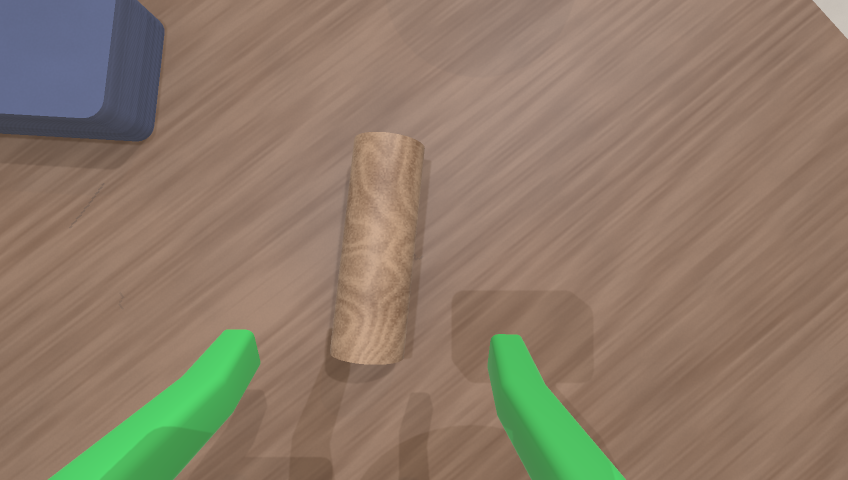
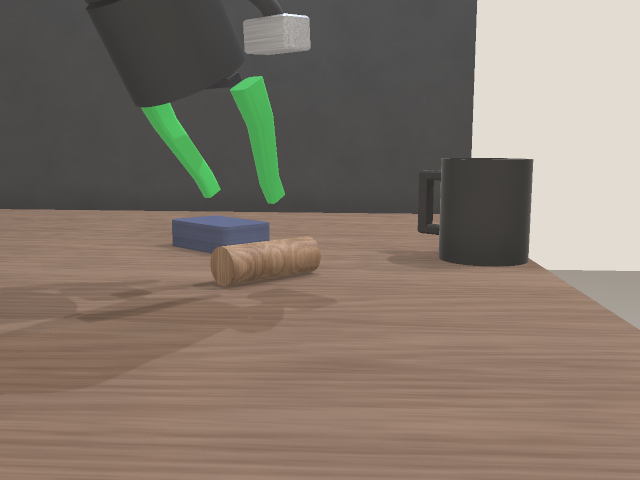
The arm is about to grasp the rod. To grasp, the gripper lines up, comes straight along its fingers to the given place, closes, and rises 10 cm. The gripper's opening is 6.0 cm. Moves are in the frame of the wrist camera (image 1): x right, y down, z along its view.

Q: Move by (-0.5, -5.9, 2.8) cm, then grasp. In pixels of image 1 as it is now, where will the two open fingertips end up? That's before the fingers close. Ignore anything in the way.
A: (279, 148) and (458, 151)

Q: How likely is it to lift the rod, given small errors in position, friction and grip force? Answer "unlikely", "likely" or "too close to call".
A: unlikely
